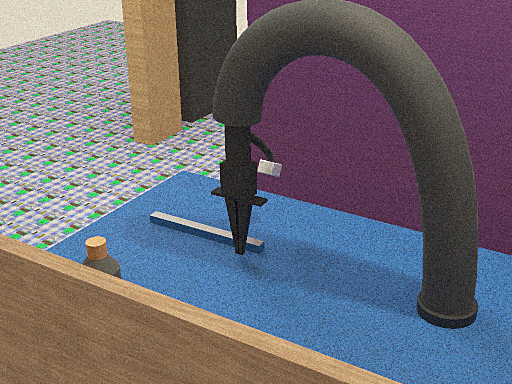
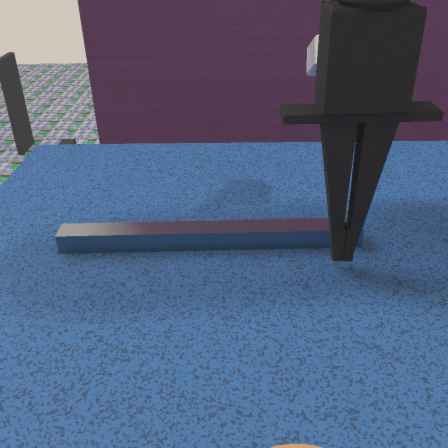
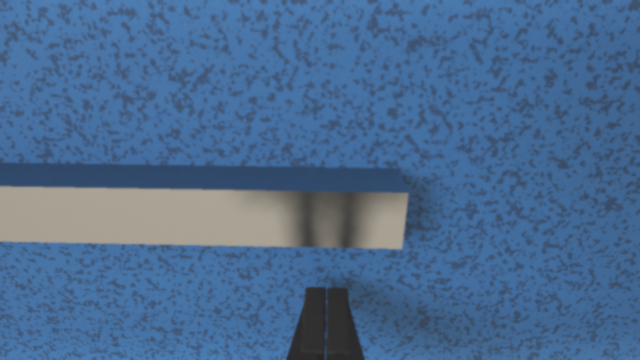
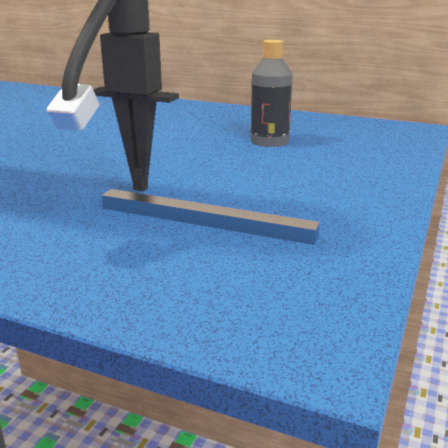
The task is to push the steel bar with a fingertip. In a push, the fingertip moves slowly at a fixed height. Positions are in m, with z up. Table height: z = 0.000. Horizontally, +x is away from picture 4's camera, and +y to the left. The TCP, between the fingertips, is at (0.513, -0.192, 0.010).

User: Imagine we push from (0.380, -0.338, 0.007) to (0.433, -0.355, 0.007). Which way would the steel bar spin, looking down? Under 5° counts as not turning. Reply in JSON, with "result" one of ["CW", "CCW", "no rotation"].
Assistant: {"result": "CCW"}
